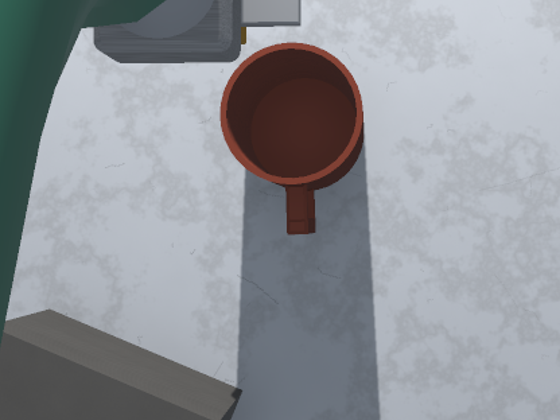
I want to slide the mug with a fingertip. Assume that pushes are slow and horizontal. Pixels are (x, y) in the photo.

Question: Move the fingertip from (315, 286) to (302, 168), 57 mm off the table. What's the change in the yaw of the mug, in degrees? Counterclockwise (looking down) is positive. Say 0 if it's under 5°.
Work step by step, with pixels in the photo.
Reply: In the photo, it goes mostly up.
The center of mass is at (300, 134).
The push's line passes through the center of mass.
Pushing up, through the center of mass, slides it with almost no turn.
Answer: 0
